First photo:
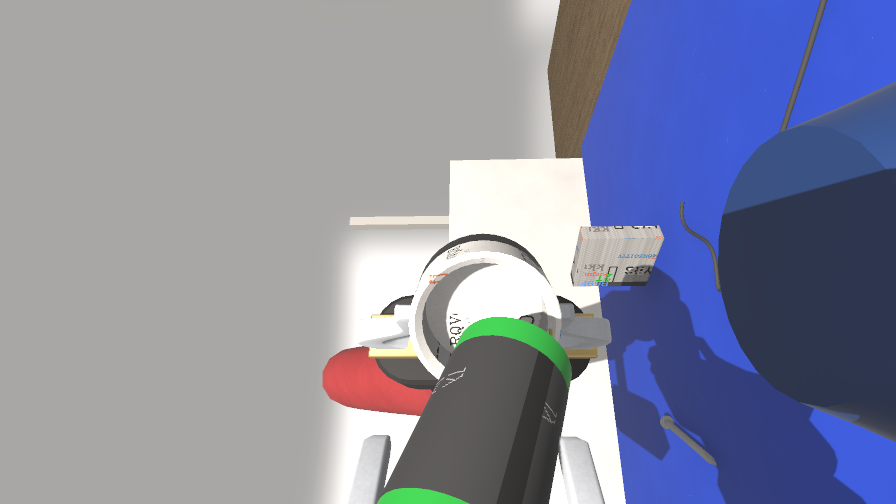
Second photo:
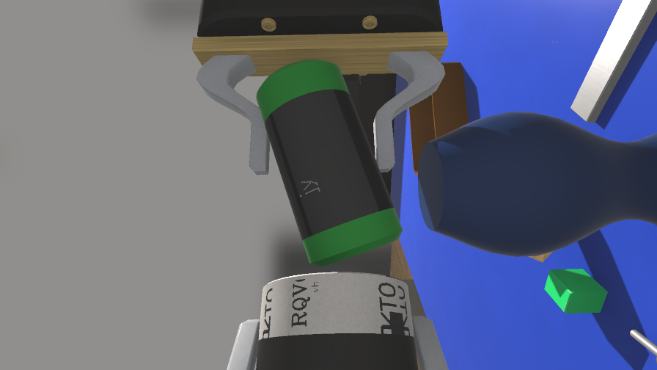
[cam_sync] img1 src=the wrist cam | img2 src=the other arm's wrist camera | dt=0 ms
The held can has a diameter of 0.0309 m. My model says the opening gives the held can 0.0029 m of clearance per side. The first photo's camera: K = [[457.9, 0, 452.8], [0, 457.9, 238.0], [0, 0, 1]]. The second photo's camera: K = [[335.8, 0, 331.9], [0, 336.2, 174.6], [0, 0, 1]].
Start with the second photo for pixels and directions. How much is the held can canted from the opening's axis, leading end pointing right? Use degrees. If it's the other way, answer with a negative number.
18
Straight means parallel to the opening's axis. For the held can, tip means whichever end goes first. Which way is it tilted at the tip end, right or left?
right
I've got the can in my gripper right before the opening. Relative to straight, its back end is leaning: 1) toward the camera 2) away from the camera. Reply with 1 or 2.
1
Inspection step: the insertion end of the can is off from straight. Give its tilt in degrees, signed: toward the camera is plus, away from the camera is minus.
-18°
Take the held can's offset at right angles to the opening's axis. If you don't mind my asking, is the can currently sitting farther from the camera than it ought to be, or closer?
closer
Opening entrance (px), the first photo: (484, 326)
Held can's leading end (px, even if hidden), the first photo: (514, 358)
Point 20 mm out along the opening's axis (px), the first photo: (487, 359)
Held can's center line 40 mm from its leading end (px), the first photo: (467, 497)
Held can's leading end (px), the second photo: (358, 252)
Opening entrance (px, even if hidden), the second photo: (335, 289)
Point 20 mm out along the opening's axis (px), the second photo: (334, 228)
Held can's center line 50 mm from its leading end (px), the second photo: (308, 111)
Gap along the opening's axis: 10 mm
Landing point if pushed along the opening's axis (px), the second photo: (360, 285)
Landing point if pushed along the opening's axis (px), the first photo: (510, 341)
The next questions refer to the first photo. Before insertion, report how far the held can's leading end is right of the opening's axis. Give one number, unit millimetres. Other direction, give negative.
7
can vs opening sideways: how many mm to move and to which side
7 mm, left
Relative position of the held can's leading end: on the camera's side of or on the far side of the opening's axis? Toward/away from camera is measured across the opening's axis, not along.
Far side
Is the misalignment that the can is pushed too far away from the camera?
Yes
